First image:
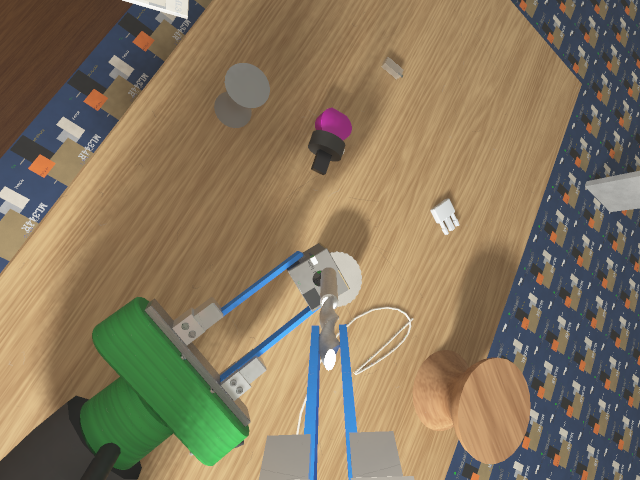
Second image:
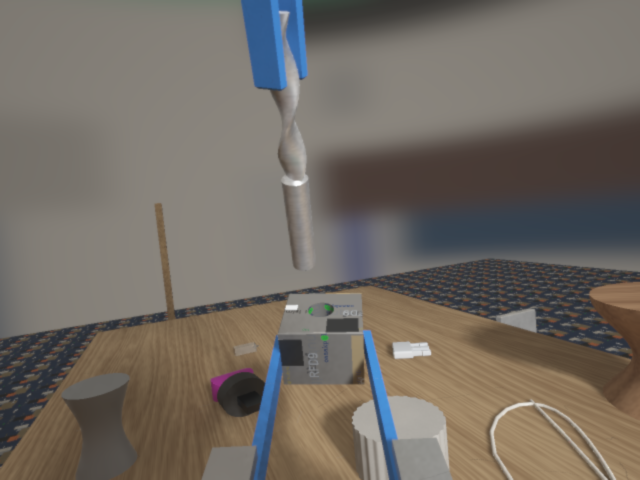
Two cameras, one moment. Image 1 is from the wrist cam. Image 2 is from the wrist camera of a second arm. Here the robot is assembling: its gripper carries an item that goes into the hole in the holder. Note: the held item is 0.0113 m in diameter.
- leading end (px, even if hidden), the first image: (328, 274)
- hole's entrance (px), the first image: (320, 278)
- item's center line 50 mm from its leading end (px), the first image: (329, 304)
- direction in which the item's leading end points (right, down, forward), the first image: [0.02, -0.28, 0.96]
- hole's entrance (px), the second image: (320, 309)
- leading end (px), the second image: (304, 264)
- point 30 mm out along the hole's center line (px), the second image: (316, 254)
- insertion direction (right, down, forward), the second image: [0.06, 0.92, 0.38]
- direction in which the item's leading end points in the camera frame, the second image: [0.06, 0.80, 0.60]
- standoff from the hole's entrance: 22.2 mm
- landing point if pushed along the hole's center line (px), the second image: (308, 303)
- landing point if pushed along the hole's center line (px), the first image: (322, 267)
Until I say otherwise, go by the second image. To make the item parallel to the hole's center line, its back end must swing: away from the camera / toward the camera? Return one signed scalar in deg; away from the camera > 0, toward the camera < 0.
+15
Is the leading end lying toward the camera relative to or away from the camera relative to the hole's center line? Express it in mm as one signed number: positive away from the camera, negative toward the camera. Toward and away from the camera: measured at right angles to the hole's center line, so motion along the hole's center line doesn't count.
+6.4
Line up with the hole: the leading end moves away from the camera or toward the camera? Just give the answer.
toward
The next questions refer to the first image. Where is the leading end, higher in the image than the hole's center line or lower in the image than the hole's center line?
higher
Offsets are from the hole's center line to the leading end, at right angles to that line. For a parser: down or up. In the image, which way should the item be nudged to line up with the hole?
down
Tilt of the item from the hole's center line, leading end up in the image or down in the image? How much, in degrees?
up, 8 degrees
